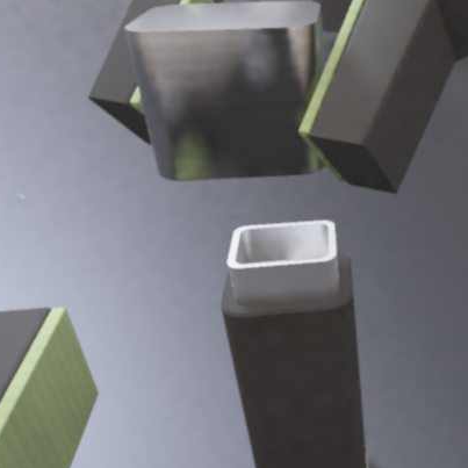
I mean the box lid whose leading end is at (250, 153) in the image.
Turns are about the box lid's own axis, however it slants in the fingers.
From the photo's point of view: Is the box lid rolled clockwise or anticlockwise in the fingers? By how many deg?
29 degrees anticlockwise
